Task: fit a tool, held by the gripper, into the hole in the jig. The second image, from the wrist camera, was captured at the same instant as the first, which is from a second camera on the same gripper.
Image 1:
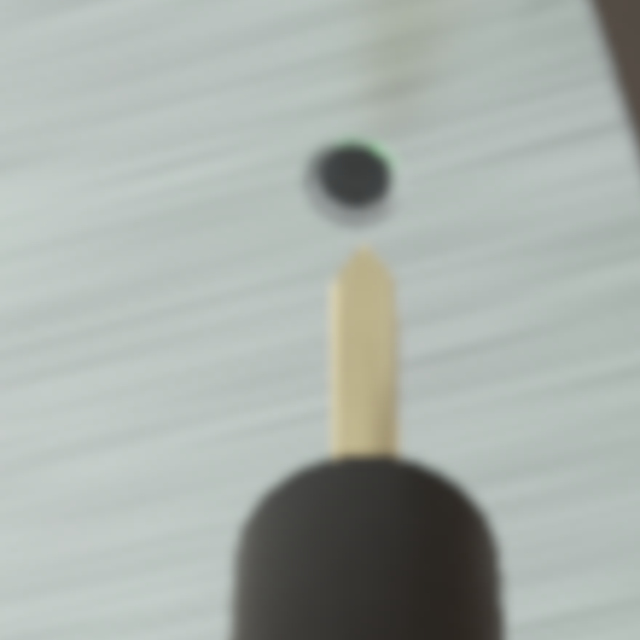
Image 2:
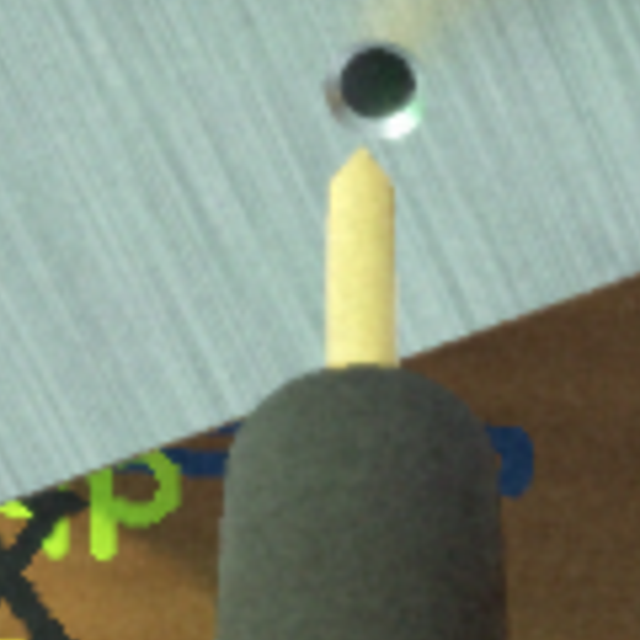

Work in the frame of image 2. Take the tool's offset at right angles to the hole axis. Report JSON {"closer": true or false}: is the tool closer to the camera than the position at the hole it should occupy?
{"closer": false}
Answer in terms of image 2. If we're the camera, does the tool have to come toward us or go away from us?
toward us
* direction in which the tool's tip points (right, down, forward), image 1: [0.00, -0.54, 0.84]
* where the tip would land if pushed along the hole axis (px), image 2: [374, 107]
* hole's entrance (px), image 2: [376, 89]
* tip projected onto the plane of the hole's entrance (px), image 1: [373, 186]
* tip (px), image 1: [364, 247]
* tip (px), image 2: [362, 151]
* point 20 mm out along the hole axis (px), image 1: [321, 394]
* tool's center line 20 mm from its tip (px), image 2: [362, 345]
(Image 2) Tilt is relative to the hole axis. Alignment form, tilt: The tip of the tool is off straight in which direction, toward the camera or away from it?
The tip is off straight by 2.4° toward the camera.
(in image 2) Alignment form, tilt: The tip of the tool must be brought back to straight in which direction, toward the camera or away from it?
The tip must be brought back 2.4° away from the camera.
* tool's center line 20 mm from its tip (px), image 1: [365, 436]
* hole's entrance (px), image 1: [354, 183]
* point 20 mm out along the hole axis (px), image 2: [332, 242]
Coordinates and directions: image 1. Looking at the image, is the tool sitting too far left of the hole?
No
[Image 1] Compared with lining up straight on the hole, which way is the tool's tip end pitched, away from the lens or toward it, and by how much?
Away from the lens, 6.1°
